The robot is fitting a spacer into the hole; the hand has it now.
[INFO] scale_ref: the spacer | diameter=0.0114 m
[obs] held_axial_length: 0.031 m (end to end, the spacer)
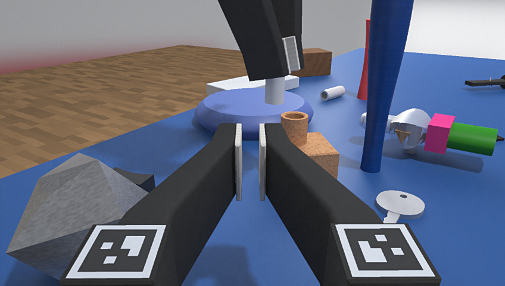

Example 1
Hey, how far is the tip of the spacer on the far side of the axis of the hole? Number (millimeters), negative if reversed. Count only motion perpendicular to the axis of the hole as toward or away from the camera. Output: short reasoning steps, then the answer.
Bottom at [274, 102], hole at [294, 115]
Gap along the axis ≈ 8.6 mm
Pushed straight in, it lands at [273, 115]
Its miss has a component of 0.7 px to the near side
Scale that way ≈ 0.51 px/mm
Offset = 0.7 / 0.51 = 1.4 mm
Answer: -1.4
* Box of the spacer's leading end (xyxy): [264, 99, 283, 104]
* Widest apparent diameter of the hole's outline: 19 px
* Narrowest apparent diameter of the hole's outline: 6 px
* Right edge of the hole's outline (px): [304, 115]
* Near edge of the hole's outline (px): [294, 118]
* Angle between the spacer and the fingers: 14 degrees
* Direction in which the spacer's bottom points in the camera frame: [-0.02, 0.92, 0.39]
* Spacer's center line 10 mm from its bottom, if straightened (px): [274, 85]
